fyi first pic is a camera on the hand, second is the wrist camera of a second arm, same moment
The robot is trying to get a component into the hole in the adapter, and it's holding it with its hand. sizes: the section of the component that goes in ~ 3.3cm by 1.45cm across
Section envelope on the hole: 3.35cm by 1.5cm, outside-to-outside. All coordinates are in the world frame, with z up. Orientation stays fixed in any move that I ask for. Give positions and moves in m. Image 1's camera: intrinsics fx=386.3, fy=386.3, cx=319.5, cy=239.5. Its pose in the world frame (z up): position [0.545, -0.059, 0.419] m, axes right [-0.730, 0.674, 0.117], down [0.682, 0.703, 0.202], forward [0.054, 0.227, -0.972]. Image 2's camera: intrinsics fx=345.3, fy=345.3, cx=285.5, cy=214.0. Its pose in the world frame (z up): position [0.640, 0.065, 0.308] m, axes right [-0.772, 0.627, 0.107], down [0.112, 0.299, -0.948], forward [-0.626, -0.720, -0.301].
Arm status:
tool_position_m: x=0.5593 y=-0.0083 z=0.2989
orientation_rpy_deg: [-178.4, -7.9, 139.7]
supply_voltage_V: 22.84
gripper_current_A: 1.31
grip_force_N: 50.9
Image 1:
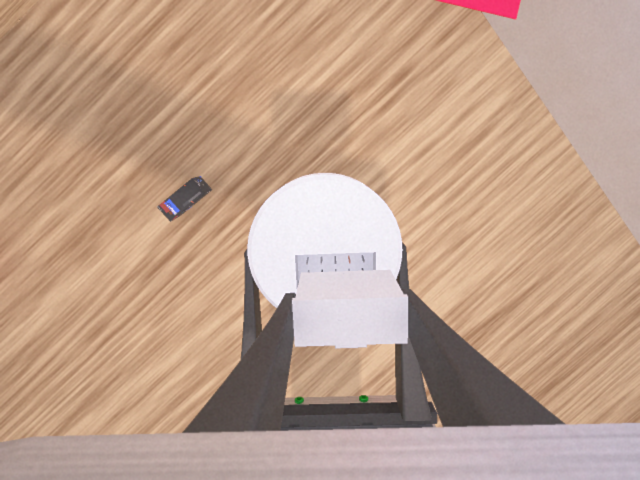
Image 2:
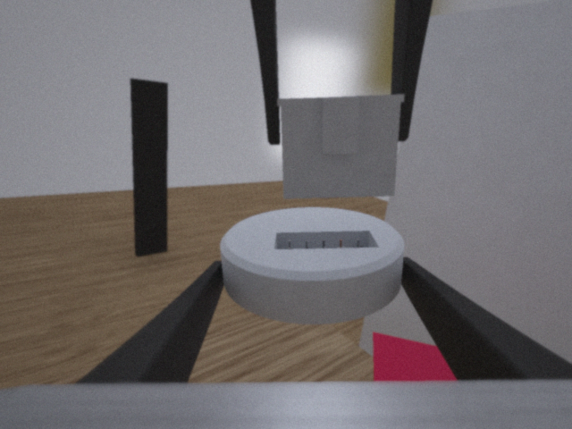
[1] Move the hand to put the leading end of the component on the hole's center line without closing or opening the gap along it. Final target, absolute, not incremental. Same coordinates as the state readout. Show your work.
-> Now at x=0.5593 y=-0.0083 z=0.2989
Move by x=0.0013 y=-0.0037 z=-0.0004
x: 0.5593 + 0.0013 = 0.5606
y: -0.0083 - 0.0037 = -0.0120
z: 0.2989 - 0.0004 = 0.2985
So: x=0.5606 y=-0.0120 z=0.2985
